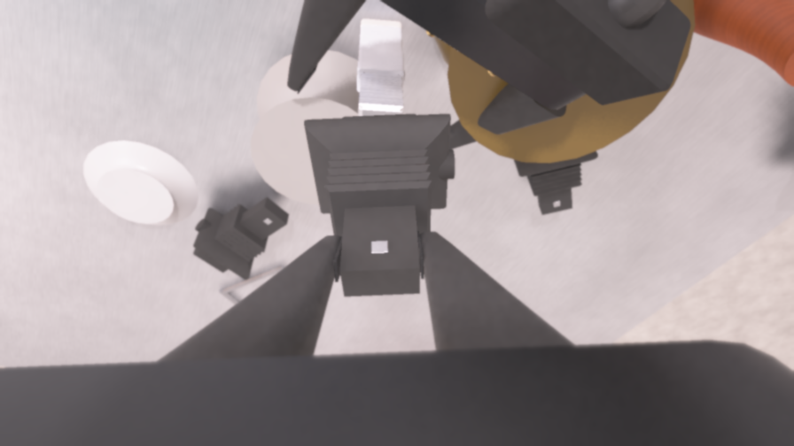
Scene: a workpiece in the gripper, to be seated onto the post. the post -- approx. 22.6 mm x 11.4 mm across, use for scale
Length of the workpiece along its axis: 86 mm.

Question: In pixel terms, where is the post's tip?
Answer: [380, 117]

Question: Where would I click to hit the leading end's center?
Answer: [380, 136]

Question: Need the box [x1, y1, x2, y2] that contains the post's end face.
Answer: [358, 106, 402, 127]

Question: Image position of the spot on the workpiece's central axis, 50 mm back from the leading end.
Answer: [380, 208]

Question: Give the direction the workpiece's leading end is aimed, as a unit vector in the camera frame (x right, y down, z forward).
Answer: [-0.03, -0.69, 0.73]

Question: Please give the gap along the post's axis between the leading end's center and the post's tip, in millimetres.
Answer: 28 mm

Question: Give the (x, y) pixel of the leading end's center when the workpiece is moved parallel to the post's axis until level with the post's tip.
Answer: [380, 105]

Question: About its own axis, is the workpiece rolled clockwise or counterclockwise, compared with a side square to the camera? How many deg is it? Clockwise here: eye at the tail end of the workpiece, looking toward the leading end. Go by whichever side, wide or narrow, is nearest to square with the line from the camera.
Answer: Counterclockwise, 3°

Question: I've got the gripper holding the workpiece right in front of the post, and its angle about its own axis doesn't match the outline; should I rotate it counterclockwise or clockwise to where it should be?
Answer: Rotate it 7° clockwise.

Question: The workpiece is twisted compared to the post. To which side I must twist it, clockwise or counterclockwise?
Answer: Clockwise

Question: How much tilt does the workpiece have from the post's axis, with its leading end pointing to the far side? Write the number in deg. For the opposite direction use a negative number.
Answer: 0

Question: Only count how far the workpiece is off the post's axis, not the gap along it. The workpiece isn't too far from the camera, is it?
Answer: No, it isn't.

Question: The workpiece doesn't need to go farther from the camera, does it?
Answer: Yes, it does.
